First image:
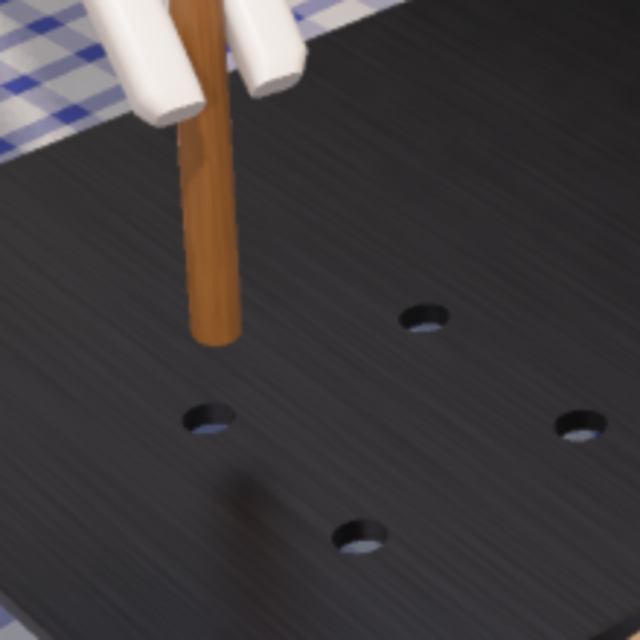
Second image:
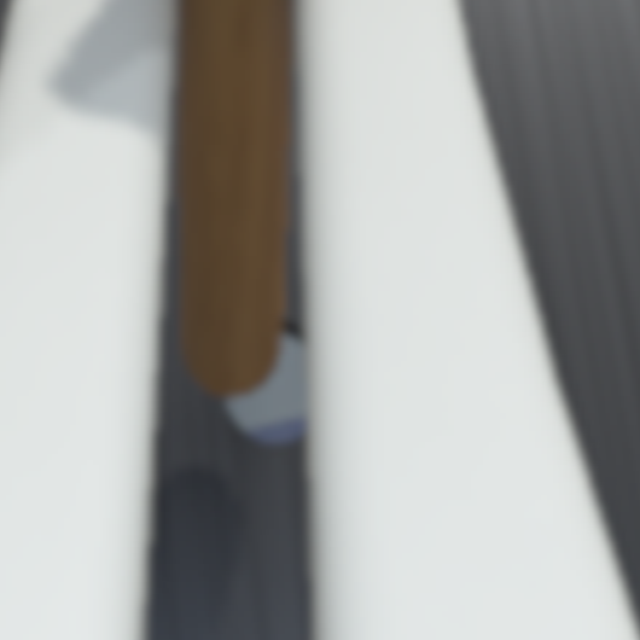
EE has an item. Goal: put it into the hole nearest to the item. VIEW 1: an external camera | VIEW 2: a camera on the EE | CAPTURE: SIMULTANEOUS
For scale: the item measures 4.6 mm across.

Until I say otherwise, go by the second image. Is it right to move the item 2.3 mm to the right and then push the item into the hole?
Not yet. Tilt the item's top 8.7° toward the bottom of the picture, pivoting on its tip. Then make that move, and slide it straight in.
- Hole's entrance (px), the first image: [208, 418]
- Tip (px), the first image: [216, 334]
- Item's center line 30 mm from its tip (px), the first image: [200, 67]
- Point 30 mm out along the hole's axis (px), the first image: [163, 137]
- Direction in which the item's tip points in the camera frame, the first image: [-0.05, 0.75, 0.66]
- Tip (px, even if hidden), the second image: [231, 346]
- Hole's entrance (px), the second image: [275, 380]
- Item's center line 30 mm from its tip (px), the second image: [235, 8]
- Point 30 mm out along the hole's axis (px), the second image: [298, 186]
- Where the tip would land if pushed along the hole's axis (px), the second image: [227, 392]
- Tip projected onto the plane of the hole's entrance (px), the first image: [228, 407]
